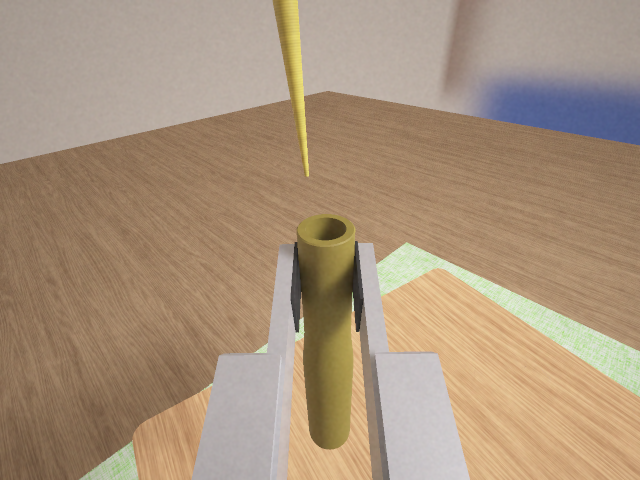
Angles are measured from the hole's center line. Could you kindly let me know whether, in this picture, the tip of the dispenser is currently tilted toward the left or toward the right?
The tip is tilted toward the right.

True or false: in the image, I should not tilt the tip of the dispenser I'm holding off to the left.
False

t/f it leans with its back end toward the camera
false

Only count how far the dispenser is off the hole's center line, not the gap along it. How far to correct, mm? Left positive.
-5.0 mm

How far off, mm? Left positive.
5.0 mm

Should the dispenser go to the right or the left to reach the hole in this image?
The right
